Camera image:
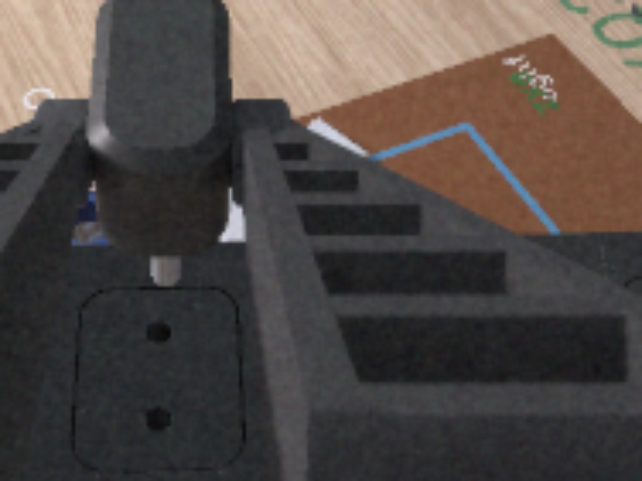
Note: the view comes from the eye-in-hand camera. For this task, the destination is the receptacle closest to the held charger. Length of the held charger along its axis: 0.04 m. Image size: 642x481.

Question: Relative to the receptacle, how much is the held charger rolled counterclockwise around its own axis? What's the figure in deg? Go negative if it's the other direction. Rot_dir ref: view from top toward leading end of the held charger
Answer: -1

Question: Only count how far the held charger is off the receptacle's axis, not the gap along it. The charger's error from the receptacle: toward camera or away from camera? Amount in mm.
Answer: Away from camera, 2 mm.

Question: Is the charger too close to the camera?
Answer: No.

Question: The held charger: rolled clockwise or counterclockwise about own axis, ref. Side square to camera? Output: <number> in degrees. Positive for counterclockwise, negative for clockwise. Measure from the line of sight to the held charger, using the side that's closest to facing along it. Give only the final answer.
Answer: -3

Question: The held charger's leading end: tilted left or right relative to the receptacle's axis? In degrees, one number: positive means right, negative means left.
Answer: -1

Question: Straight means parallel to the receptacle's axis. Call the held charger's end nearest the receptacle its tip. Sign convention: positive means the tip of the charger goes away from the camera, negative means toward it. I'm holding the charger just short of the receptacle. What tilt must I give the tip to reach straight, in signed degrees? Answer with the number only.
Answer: -2

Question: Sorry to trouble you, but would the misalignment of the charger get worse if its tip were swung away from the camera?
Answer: Yes

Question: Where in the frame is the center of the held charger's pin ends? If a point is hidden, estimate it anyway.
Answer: (167, 228)

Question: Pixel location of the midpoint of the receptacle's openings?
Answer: (158, 373)

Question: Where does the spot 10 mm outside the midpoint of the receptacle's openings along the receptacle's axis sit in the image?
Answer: (156, 345)

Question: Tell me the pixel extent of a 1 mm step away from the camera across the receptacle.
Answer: 4.5

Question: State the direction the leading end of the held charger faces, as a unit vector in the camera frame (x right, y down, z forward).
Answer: [0.00, 0.65, 0.76]

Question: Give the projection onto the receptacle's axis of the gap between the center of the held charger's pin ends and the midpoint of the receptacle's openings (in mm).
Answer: 42 mm

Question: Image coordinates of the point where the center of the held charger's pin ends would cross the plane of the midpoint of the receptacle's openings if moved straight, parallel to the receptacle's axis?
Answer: (175, 362)

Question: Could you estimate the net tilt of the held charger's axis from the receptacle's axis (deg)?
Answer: 2 deg
